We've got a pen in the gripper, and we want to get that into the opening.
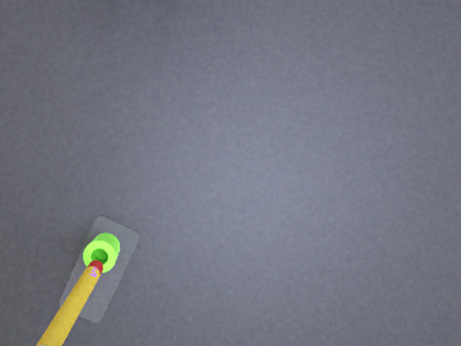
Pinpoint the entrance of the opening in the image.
(99, 257)
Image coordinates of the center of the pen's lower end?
(96, 266)
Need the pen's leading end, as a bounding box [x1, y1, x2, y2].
[90, 260, 102, 271]
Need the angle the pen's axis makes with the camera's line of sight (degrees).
32°
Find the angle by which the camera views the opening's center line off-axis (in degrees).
13°
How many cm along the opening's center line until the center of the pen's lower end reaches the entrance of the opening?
Unclear from nearly end-on: probably 1.20 to 3.70 cm. A look from the side would help.
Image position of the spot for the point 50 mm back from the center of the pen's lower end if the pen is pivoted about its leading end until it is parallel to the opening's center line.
(83, 287)
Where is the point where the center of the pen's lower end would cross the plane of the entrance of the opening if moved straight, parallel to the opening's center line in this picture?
(99, 261)
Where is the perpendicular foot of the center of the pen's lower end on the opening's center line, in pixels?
(96, 261)
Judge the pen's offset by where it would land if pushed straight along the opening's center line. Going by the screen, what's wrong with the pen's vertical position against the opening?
It's low
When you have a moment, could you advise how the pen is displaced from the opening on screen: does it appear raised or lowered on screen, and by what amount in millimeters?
Lowered, 3.0 mm
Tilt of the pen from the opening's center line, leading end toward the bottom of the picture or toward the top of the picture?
up
